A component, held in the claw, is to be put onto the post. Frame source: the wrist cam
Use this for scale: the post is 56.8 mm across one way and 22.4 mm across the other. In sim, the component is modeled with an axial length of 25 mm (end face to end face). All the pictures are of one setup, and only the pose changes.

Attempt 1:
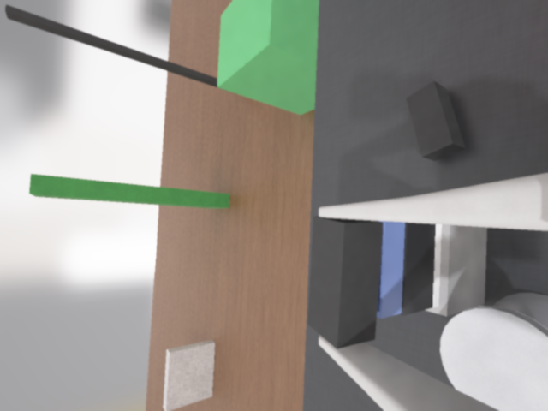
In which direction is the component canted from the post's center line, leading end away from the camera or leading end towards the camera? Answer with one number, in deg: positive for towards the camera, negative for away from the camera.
11

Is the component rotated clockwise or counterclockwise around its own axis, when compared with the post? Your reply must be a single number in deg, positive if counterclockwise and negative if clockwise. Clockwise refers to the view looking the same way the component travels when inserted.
-5

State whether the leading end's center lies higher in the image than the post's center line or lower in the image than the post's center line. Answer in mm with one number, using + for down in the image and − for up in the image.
4.6

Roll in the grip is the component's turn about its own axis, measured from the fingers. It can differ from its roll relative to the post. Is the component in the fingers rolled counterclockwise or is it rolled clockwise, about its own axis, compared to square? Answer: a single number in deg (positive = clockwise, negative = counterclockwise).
5

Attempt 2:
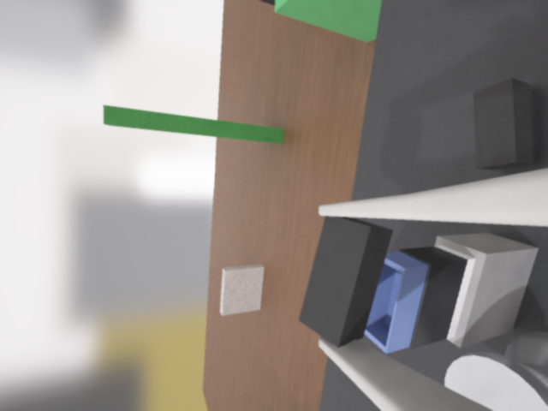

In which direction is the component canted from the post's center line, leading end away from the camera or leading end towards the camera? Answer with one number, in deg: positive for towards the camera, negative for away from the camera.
-20

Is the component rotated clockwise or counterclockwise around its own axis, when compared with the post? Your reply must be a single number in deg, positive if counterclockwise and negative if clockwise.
2

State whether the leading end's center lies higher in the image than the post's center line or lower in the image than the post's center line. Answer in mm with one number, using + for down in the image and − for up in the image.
-17.7

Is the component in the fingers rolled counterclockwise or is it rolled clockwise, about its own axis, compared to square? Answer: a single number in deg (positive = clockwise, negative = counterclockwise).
13

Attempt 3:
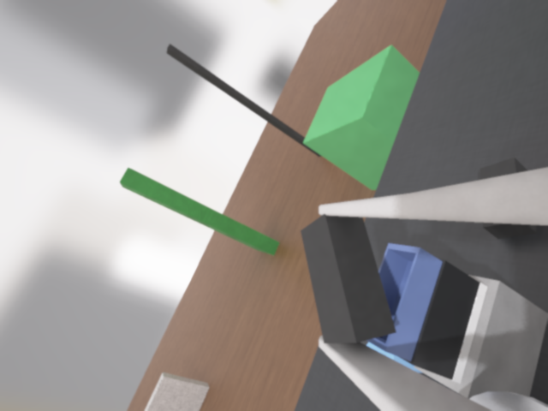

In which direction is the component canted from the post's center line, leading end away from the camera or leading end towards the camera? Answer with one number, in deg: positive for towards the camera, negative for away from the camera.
-4

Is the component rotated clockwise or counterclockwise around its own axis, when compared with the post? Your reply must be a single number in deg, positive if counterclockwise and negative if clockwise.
23

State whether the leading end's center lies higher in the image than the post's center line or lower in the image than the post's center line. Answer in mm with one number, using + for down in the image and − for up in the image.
-2.6

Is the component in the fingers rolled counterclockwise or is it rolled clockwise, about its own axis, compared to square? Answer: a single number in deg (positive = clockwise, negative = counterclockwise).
-23

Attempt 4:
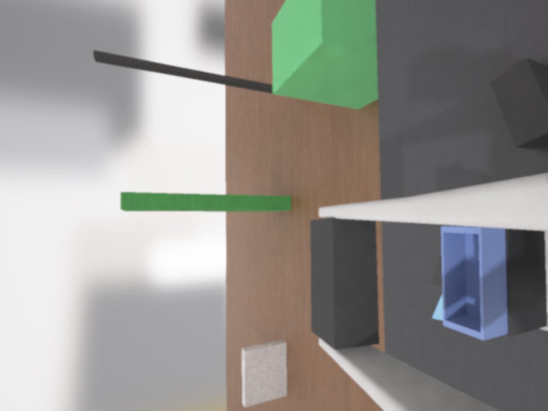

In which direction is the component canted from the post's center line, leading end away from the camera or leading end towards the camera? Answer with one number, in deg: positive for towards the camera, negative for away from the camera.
6

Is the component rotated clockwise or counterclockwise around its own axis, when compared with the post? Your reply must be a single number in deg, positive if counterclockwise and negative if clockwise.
3

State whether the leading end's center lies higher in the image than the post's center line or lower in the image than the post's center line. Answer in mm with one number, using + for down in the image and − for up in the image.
-7.9

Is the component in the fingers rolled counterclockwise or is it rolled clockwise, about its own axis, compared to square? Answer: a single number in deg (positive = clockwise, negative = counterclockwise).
-5

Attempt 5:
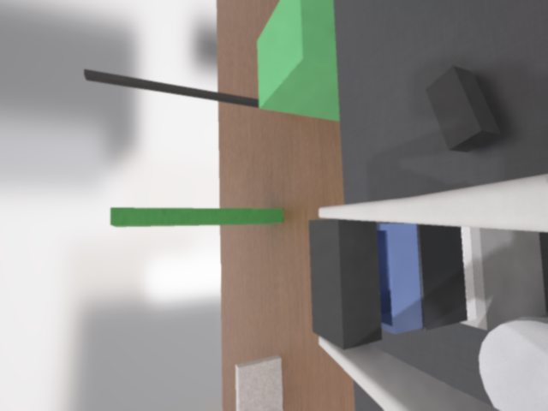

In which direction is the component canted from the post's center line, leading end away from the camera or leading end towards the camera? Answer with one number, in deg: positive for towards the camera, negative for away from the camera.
-1

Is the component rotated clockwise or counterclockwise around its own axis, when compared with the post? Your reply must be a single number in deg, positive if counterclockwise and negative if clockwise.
-1

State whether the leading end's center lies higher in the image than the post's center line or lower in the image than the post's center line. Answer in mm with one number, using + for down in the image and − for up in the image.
-1.4

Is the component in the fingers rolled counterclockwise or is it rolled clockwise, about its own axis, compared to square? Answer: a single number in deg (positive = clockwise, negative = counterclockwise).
-4

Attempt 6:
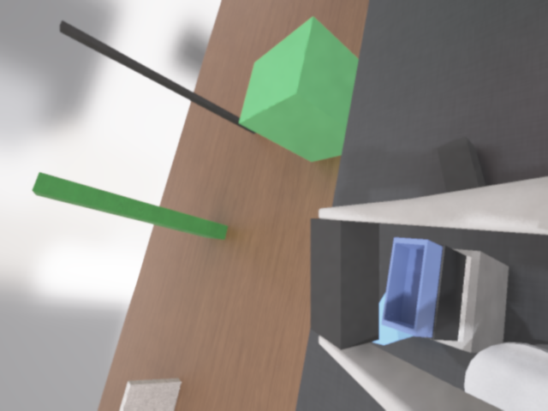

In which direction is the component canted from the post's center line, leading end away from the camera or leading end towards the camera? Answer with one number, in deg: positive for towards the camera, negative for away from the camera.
11

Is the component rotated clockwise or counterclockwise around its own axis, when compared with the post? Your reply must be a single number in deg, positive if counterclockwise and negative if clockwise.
-2

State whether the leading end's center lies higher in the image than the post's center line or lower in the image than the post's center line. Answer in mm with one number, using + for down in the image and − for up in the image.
1.2

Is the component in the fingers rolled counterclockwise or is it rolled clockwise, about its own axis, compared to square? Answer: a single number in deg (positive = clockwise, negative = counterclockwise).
0
